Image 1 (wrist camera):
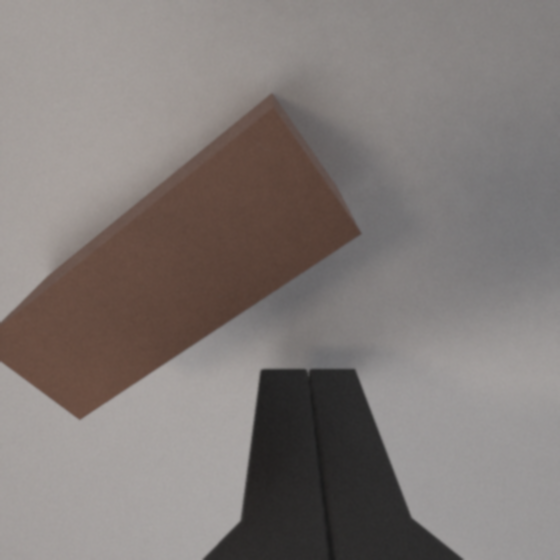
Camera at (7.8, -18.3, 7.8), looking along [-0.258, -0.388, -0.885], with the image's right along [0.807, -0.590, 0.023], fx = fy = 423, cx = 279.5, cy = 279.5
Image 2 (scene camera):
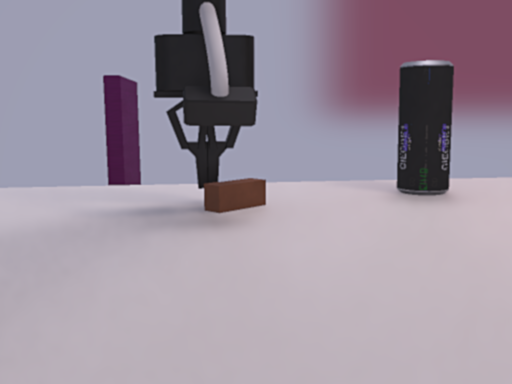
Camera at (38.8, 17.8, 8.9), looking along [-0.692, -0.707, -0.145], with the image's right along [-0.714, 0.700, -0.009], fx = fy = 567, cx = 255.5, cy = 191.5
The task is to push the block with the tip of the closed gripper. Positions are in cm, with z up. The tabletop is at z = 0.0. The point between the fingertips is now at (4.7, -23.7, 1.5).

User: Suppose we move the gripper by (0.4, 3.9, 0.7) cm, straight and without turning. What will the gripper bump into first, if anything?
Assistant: The block
